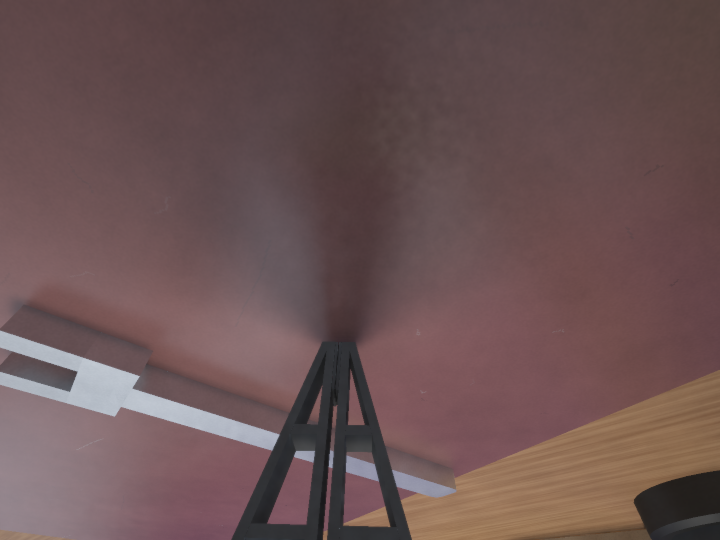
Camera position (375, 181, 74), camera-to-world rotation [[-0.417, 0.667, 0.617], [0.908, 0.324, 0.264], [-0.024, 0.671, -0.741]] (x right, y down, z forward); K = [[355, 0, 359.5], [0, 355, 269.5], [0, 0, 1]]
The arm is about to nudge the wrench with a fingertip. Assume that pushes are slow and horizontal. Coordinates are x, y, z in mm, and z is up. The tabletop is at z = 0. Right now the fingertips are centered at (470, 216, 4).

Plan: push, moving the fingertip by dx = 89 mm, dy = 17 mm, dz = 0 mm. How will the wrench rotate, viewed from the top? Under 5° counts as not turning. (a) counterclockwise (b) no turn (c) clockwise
c
